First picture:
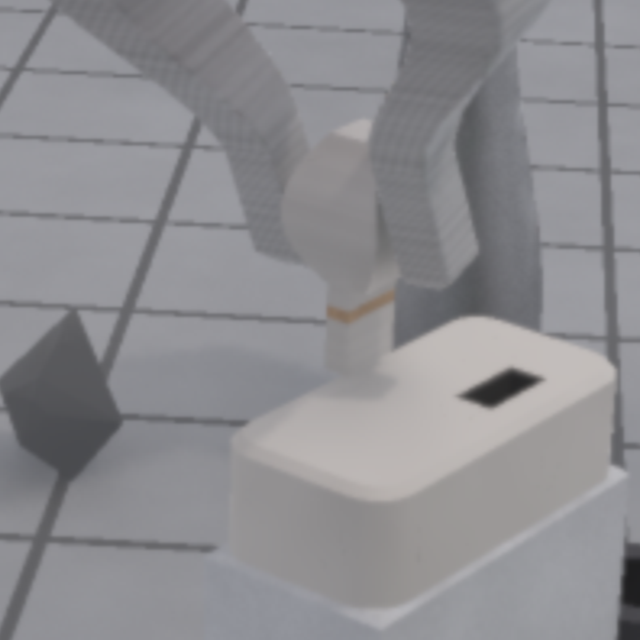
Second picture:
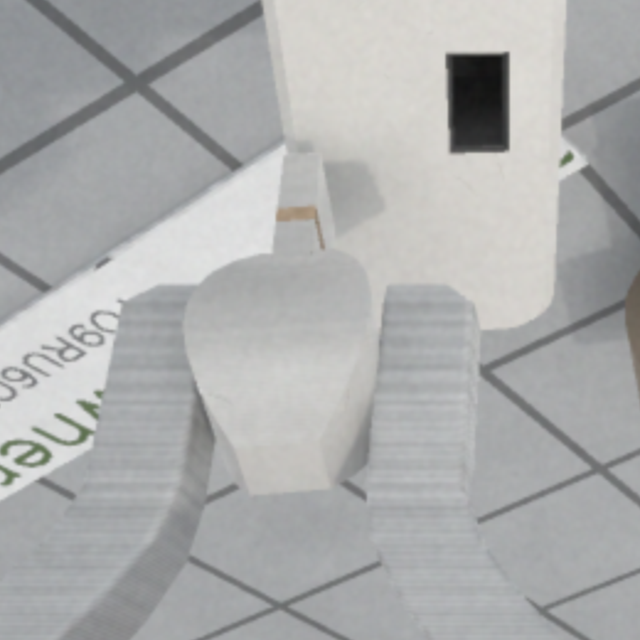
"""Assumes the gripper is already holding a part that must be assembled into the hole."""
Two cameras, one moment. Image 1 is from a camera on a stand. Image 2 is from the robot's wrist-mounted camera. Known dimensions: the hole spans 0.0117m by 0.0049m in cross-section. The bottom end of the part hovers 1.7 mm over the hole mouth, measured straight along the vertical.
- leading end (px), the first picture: (358, 361)
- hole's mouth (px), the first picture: (501, 387)
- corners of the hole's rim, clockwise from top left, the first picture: (459, 396), (511, 368), (542, 379), (490, 407)
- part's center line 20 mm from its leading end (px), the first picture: (364, 218)
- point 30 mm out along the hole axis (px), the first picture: (514, 172)
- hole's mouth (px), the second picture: (478, 104)
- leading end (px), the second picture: (310, 189)
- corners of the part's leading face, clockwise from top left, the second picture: (285, 154), (320, 152), (334, 222), (300, 224)
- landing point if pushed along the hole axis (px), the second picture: (311, 177)
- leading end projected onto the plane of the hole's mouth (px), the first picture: (358, 373)
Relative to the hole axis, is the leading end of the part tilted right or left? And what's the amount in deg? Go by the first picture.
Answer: 0°
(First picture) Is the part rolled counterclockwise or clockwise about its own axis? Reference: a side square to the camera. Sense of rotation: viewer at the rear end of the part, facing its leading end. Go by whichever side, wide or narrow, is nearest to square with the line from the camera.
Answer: clockwise
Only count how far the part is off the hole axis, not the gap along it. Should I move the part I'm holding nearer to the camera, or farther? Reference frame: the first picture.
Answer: I should move it nearer.
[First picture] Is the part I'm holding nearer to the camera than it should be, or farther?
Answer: It's farther than it should be.
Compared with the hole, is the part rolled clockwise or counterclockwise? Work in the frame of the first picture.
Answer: counterclockwise
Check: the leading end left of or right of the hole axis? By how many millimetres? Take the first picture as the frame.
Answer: 19 mm left
